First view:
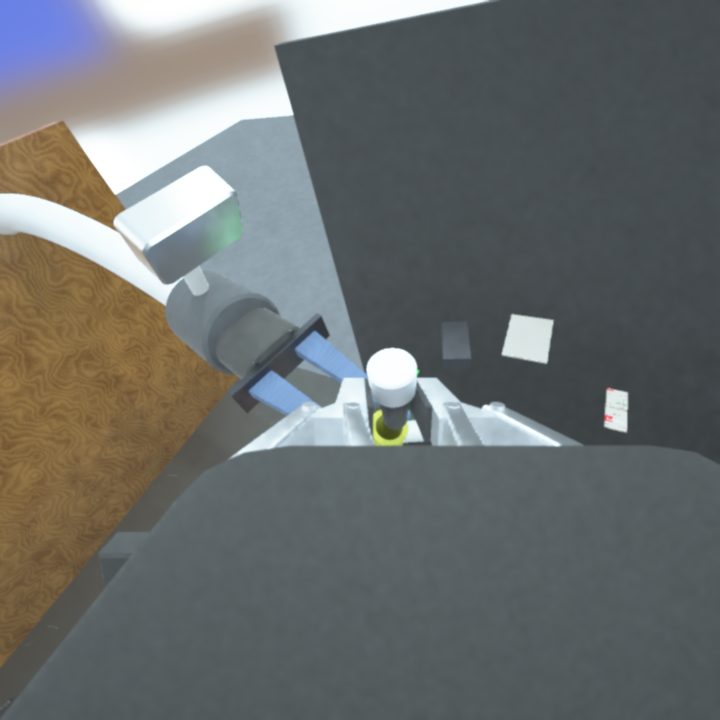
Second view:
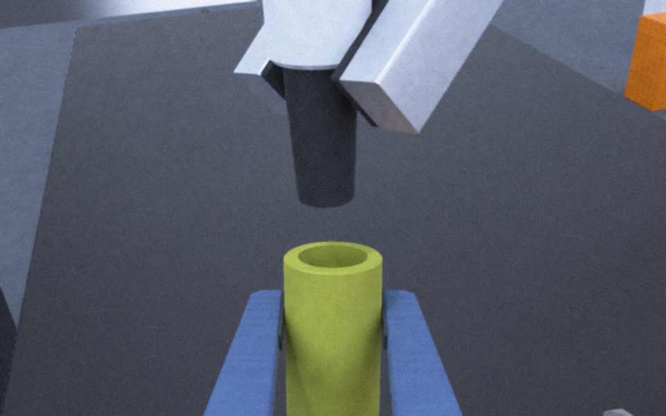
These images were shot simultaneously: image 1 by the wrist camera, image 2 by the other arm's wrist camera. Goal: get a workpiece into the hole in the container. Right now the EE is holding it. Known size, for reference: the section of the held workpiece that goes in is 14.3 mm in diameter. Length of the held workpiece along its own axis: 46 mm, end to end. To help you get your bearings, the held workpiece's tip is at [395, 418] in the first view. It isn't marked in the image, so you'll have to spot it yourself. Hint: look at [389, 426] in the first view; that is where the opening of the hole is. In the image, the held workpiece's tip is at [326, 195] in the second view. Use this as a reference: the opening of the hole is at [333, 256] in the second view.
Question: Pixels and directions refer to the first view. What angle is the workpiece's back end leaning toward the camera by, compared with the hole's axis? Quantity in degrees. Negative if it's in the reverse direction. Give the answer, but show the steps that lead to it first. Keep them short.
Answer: Tip at [395, 418]
30 mm back along its center line: [393, 387]
If it were straight, that would be at [402, 397]
The difference has a component of 6.9 px away from the camera
At about 2.12 px/mm, that's 6.9 / 2.12 = 3.3 mm
Its back end leans asin(3.3 / 30) = 6° that way, so its tip points toward the camera
So: -6
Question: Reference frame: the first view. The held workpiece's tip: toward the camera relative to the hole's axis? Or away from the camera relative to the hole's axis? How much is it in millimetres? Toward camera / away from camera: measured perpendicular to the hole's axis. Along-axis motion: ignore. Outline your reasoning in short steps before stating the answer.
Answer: The first view: tip at [395, 418], hole at [389, 426]
The second view: tip at [326, 195], hole at [333, 256]
Let g be the gap along the axis, d the offset away from the first view's camera, and s the offset to the right in the first view
s ≈ 1.9 mm
In the first view it looks 4.6 mm out along the axis: 0.3 g + 0.95 d - 0.02 s = 4.6
In the second view it looks 12.8 mm out along the axis: 0.95 g - 0.12 d + 0.3 s = 12.8
Solving: g = 13.0 mm, d = 0.8 mm
So: Away, 0.8 mm
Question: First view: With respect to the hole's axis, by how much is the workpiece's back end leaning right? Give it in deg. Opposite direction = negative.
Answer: -10
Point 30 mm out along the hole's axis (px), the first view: [394, 407]
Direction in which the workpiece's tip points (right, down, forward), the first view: [0.13, 0.60, 0.79]
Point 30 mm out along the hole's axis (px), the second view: [333, 115]
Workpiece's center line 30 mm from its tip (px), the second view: [319, 52]
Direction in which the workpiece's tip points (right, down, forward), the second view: [0.04, 0.90, 0.44]
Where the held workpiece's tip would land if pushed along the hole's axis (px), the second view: [326, 253]
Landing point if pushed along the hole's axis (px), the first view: [392, 426]
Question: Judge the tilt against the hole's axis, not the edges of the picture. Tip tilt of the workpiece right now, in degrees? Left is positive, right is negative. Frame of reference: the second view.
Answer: -2°
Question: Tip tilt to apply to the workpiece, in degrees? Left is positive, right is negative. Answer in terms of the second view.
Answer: +2°
